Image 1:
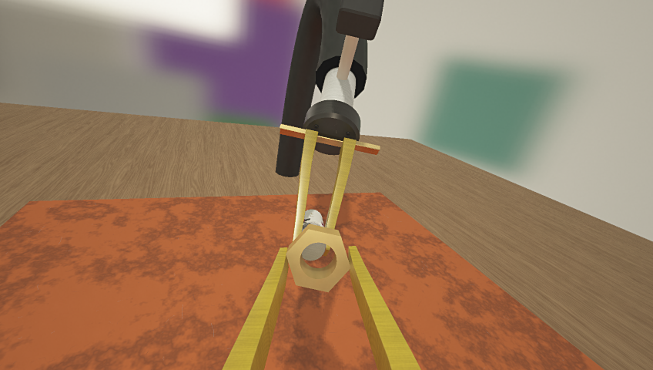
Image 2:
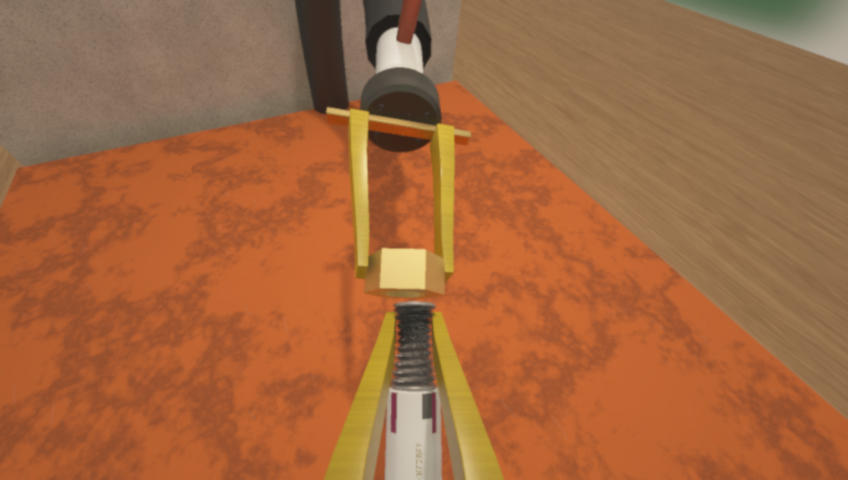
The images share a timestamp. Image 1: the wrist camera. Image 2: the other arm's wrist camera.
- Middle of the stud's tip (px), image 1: [311, 246]
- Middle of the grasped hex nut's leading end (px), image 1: [318, 251]
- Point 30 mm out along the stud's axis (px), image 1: [310, 259]
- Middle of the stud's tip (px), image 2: [414, 303]
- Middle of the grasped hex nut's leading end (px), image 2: [403, 294]
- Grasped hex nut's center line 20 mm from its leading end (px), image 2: [405, 258]
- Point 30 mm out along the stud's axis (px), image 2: [414, 250]
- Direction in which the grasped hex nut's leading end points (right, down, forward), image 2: [-0.02, 0.95, -0.30]
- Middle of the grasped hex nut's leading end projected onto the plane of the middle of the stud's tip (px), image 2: [403, 304]
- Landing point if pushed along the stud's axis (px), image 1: [317, 249]
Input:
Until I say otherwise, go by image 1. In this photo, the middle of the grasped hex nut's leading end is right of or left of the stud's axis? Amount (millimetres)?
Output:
Right, 5 mm
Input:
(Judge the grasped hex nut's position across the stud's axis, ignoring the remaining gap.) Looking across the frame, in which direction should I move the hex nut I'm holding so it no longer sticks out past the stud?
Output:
To the left.
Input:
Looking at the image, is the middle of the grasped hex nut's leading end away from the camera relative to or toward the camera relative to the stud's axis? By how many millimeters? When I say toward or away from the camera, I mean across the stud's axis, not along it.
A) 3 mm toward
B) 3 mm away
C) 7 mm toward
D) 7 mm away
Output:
B
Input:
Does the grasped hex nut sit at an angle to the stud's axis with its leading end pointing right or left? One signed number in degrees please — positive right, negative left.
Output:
1
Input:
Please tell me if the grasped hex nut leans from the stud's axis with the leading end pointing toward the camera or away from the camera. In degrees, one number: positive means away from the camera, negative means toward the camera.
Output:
0
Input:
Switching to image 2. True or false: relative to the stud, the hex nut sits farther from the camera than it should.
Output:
True
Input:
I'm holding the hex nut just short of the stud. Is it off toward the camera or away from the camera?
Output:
It's off away from the camera.
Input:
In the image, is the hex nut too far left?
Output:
Yes
